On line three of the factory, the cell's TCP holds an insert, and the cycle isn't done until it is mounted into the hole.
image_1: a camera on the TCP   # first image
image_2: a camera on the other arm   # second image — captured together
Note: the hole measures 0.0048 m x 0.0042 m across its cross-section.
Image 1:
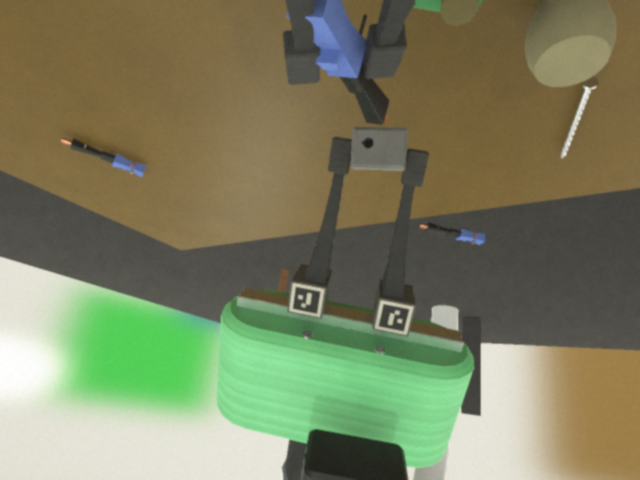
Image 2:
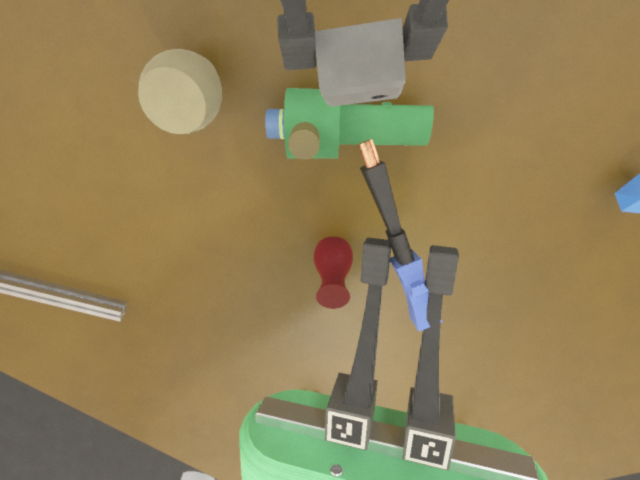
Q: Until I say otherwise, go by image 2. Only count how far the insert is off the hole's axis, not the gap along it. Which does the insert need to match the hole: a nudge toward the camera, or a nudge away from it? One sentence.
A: It needs a nudge toward the camera.
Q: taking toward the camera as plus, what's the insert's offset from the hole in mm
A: -7.0 mm
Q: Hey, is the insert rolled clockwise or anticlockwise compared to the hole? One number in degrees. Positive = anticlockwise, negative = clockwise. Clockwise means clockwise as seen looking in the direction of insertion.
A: -10
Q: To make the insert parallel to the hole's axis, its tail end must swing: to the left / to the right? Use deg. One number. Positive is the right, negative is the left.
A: -14
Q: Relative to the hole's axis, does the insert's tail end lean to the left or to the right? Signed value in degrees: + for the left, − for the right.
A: -14
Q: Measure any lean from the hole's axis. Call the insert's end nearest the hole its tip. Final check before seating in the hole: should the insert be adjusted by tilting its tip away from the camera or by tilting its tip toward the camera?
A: It should be adjusted by tilting its tip 14° away from the camera.
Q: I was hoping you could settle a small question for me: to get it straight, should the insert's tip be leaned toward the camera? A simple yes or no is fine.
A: No
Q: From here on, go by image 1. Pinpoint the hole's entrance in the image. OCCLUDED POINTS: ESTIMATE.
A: (368, 142)
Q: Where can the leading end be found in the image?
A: (382, 119)
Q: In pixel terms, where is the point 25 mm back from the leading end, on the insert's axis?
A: (363, 86)
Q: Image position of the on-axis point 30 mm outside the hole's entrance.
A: (365, 131)
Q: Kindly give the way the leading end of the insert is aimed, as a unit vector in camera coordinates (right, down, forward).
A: [0.38, 0.11, 0.92]
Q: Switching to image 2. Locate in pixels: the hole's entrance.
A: (378, 97)
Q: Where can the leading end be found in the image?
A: (363, 142)
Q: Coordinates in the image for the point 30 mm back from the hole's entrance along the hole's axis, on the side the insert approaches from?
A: (386, 204)
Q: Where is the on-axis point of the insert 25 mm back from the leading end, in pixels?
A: (389, 216)
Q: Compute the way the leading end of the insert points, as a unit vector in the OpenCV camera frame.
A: [-0.37, -0.87, -0.32]
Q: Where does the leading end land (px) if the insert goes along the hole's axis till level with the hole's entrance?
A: (360, 104)
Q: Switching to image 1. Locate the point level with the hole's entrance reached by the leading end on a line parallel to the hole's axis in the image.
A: (382, 124)
